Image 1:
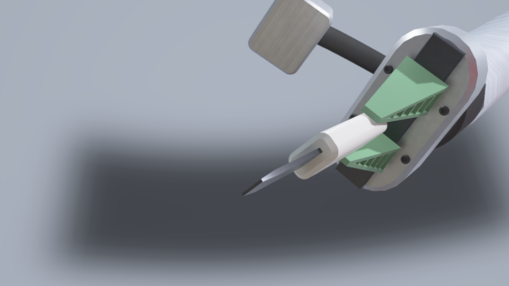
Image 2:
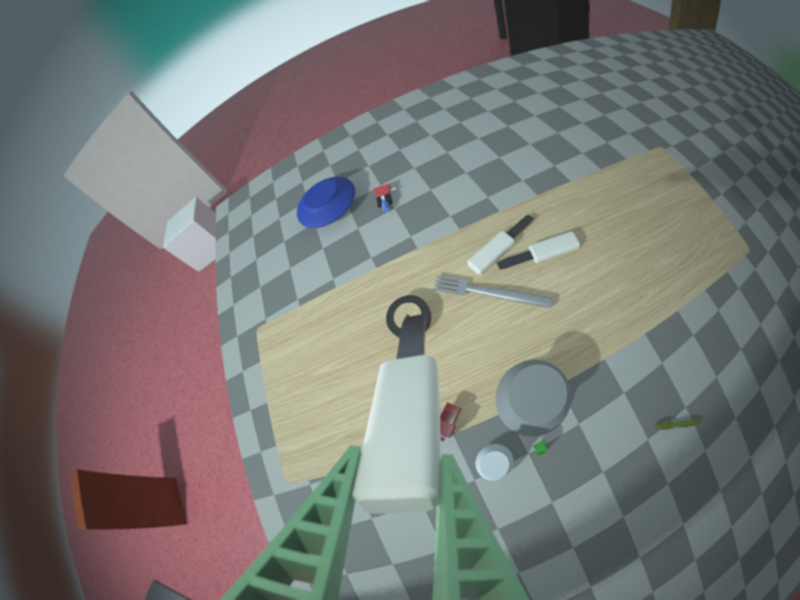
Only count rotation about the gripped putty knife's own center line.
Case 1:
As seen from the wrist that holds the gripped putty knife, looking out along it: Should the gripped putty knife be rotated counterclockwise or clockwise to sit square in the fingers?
clockwise

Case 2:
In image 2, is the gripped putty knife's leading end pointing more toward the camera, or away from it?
away

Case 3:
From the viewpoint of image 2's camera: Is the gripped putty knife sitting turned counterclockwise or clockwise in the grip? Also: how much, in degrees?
18° counterclockwise

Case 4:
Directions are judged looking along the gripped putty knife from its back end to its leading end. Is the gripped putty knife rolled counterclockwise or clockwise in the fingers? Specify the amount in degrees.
18° counterclockwise

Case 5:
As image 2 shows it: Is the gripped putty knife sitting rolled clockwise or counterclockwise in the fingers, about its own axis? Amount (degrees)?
18° counterclockwise
